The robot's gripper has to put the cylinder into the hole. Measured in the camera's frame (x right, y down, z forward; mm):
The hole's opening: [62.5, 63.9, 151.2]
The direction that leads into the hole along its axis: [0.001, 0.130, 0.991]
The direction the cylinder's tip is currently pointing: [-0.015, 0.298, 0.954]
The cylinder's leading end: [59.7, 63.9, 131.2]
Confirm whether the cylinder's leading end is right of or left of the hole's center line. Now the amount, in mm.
left, 2.8 mm

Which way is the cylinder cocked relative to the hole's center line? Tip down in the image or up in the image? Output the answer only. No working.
down

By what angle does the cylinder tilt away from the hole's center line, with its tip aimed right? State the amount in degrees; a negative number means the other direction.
-0.9

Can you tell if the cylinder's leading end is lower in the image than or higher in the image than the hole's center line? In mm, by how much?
lower, 2.6 mm
